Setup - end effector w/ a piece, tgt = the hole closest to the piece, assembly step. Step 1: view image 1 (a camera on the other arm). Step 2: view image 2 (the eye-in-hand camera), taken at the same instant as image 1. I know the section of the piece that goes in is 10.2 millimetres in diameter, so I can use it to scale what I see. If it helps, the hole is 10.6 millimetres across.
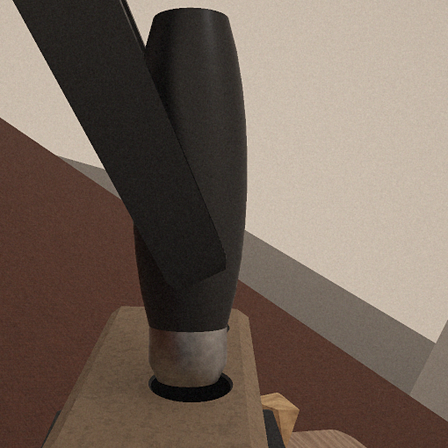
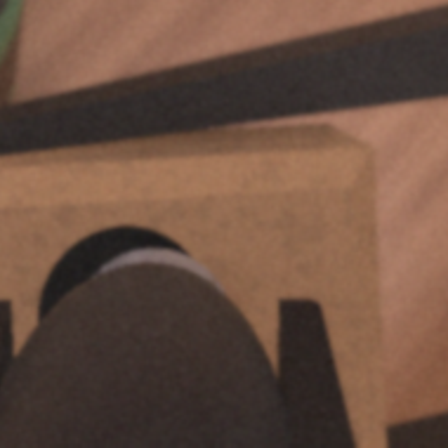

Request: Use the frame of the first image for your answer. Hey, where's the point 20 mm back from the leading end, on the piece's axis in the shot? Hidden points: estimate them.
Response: (189, 224)
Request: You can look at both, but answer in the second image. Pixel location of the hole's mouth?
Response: (124, 313)
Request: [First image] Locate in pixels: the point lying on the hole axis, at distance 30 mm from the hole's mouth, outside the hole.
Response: (193, 157)
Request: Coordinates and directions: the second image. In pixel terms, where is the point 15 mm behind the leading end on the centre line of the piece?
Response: (146, 390)
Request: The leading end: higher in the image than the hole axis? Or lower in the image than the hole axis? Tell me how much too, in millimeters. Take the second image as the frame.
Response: 0.3 mm lower
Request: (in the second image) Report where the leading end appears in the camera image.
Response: (155, 322)
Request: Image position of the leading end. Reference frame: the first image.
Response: (187, 379)
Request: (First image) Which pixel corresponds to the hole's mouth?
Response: (190, 383)
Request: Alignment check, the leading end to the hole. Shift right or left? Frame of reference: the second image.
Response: left
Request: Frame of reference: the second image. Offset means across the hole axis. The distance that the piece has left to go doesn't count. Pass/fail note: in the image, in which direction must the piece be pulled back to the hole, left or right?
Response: Left
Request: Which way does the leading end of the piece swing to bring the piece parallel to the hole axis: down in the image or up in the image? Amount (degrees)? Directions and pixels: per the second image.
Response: 1° down
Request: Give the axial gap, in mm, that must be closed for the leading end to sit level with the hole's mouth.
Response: 1.4 mm
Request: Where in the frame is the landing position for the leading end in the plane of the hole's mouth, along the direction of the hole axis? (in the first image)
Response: (187, 389)
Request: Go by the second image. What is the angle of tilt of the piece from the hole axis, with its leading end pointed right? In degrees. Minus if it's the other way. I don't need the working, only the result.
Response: 10
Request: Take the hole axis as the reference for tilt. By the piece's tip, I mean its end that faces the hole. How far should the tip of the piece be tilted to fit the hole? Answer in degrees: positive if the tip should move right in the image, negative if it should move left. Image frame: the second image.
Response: -10°
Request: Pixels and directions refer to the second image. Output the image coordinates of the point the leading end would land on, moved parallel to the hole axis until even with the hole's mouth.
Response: (152, 317)
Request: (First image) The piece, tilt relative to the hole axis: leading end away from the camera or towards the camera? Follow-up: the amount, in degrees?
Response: 10° towards
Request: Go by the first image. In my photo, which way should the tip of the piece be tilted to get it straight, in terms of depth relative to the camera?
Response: Away from the camera
